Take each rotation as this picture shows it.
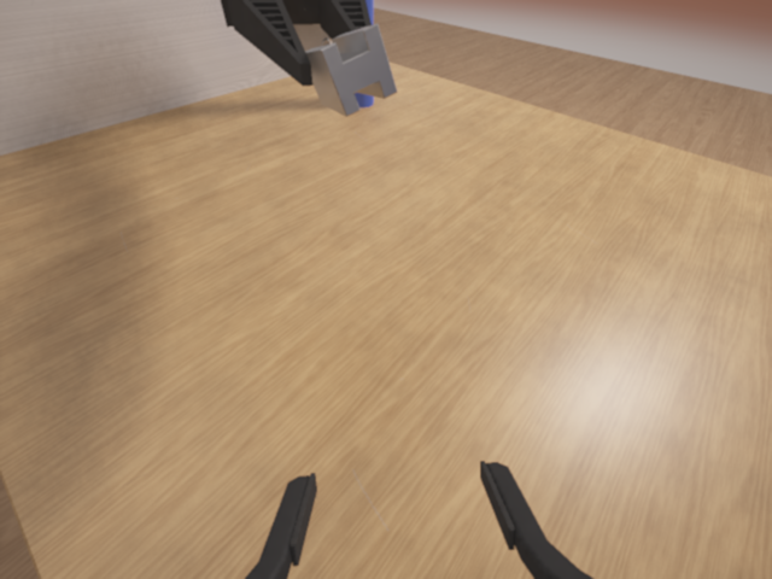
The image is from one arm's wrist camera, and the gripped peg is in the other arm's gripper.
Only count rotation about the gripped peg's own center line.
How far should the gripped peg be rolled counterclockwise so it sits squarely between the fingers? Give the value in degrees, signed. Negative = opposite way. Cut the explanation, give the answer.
-18
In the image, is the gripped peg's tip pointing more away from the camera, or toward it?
toward
